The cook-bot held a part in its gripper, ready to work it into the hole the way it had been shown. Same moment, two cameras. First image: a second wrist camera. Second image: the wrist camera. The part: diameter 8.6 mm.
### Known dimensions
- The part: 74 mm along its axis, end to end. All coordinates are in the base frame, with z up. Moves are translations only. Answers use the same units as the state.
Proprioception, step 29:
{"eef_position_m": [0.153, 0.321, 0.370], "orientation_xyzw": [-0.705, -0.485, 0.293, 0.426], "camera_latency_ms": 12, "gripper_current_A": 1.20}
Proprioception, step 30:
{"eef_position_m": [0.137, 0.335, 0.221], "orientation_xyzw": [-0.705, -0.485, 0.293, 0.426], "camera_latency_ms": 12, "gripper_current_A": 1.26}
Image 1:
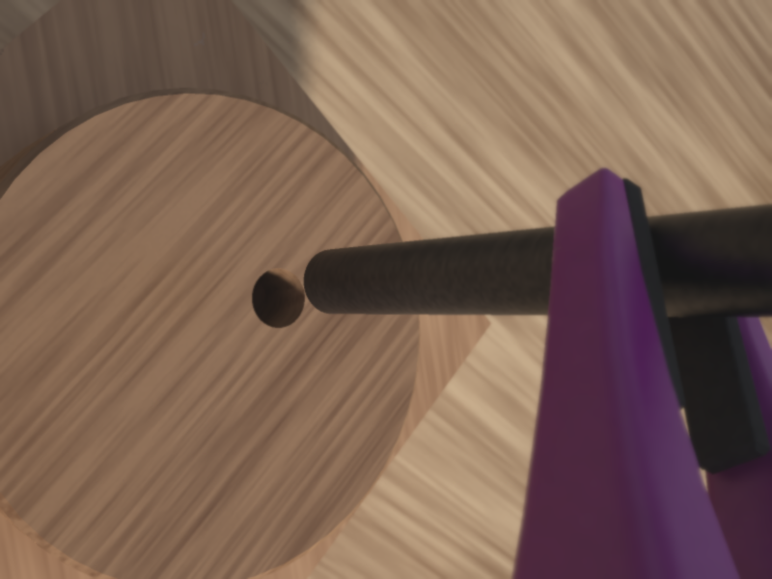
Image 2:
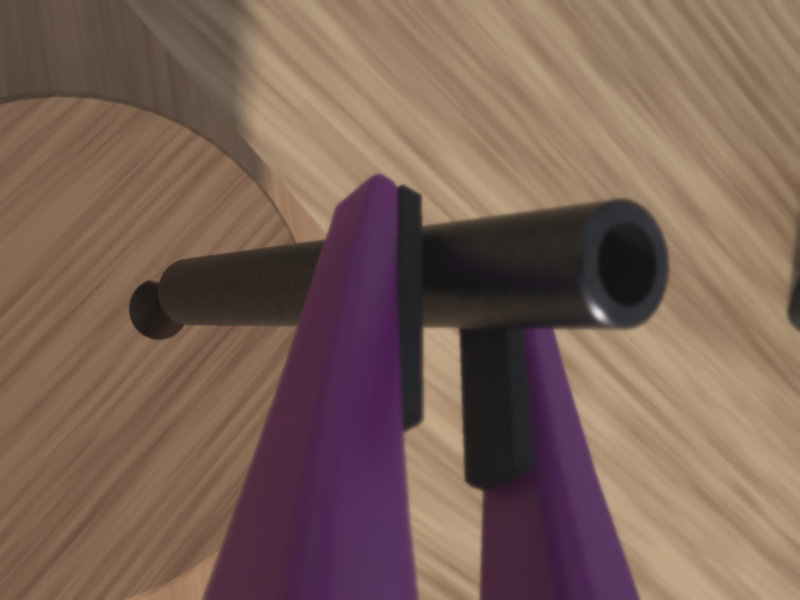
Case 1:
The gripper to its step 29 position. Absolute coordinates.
[0.153, 0.321, 0.370]
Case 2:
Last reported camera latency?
12 ms
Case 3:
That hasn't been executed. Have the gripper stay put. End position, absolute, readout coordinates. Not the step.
[0.137, 0.335, 0.221]
